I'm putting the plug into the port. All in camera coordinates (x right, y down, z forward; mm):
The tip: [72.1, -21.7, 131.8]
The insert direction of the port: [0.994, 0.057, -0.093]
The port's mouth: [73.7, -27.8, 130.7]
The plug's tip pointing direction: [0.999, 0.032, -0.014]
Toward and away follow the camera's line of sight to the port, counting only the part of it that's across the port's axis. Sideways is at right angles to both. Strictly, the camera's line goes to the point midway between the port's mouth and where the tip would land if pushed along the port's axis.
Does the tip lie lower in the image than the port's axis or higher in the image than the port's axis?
Lower
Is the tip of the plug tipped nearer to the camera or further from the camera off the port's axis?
Further
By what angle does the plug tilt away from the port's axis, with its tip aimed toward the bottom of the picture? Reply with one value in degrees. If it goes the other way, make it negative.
0
